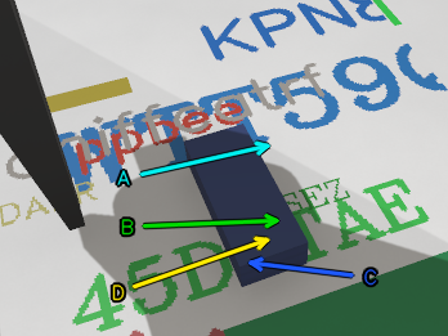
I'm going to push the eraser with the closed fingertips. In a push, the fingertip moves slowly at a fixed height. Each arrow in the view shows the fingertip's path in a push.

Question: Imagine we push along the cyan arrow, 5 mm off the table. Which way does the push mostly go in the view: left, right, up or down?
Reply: right

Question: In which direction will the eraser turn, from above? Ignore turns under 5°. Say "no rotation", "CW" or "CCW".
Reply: CW
